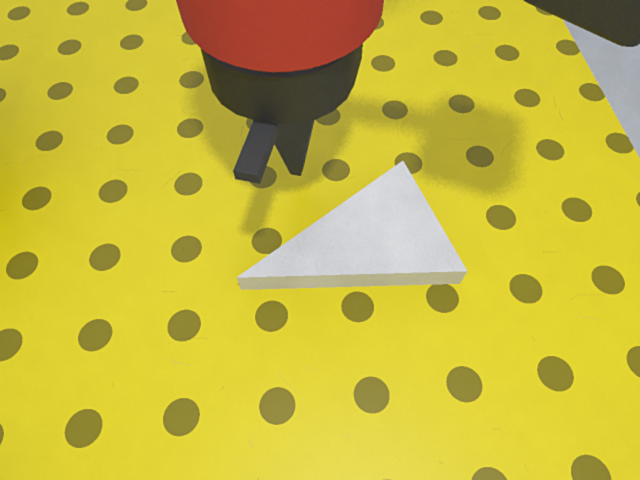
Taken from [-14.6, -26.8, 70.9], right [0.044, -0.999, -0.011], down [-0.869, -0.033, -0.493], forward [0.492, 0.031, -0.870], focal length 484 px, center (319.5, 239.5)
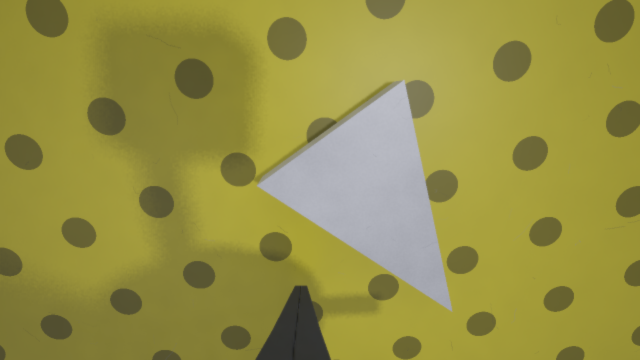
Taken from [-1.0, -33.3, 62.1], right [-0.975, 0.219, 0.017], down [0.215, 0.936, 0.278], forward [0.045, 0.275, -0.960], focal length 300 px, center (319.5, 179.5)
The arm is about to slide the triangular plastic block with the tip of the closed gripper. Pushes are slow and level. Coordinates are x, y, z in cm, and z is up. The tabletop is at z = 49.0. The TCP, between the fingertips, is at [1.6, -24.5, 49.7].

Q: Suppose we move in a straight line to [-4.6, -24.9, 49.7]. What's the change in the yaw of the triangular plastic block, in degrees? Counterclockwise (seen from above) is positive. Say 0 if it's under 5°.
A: 19
